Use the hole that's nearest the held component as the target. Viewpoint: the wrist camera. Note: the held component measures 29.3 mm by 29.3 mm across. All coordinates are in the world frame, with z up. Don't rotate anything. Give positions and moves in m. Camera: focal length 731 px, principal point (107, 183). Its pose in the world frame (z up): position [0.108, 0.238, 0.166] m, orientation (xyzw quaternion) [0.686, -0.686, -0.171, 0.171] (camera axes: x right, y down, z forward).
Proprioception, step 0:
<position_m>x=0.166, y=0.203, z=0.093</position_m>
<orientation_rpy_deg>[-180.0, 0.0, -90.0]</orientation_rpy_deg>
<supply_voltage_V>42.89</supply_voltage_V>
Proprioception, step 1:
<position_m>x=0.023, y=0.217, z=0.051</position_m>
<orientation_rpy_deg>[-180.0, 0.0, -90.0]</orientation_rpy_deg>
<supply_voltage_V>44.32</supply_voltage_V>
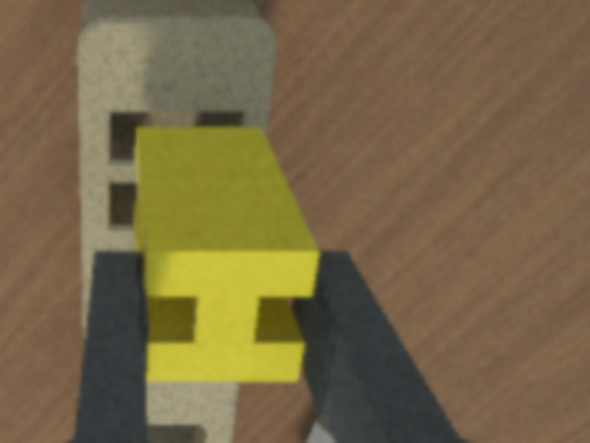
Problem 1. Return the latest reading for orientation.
[-180.0, 0.0, -90.0]
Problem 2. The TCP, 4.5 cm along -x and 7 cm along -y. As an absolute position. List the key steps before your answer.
Now at x=0.023, y=0.217, z=0.051
Move by x=-0.045, y=-0.070, z=0.000
x: 0.023 - 0.045 = -0.022
y: 0.217 - 0.070 = 0.147
z: 0.051 + 0.000 = 0.051
Answer: x=-0.022, y=0.147, z=0.051
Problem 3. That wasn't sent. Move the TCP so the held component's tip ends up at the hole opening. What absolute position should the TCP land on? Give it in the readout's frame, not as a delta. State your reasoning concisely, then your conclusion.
Now at x=0.023, y=0.217, z=0.051
Move by x=-0.004, y=0.004, z=-0.012
x: 0.023 - 0.004 = 0.019
y: 0.217 + 0.004 = 0.221
z: 0.051 - 0.012 = 0.039
Answer: x=0.019, y=0.221, z=0.039
